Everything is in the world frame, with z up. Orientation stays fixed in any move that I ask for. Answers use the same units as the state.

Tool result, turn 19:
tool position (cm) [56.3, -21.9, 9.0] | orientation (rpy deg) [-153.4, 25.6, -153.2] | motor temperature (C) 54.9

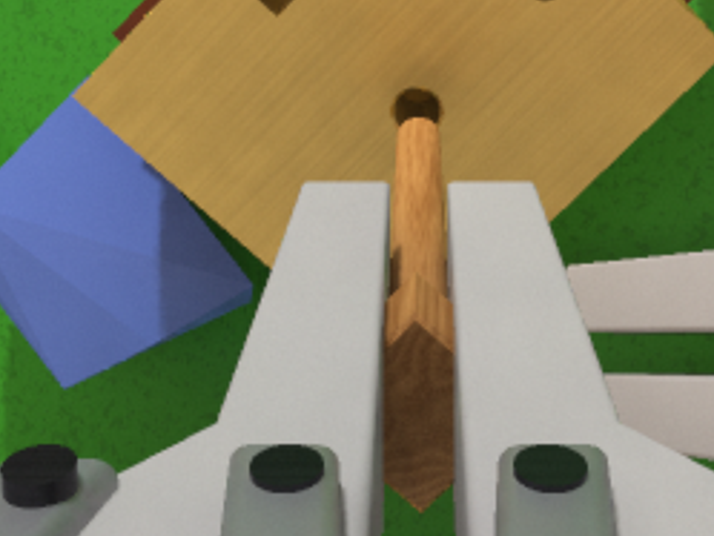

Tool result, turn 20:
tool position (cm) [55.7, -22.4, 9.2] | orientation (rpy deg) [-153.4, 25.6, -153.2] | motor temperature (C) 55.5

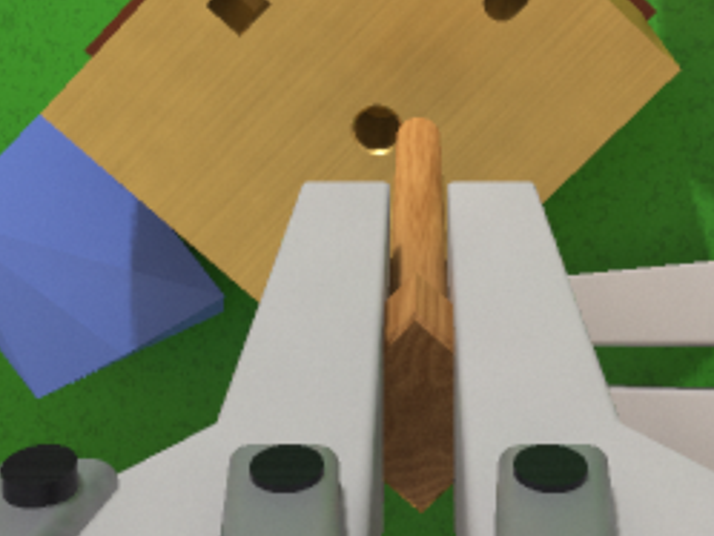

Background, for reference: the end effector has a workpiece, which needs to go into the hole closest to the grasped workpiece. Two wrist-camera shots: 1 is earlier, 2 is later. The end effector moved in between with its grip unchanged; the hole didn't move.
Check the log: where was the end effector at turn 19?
[56.3, -21.9, 9.0]
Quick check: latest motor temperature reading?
55.5 C
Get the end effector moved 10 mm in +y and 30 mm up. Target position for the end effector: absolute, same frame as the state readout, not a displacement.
[55.7, -21.4, 12.2]
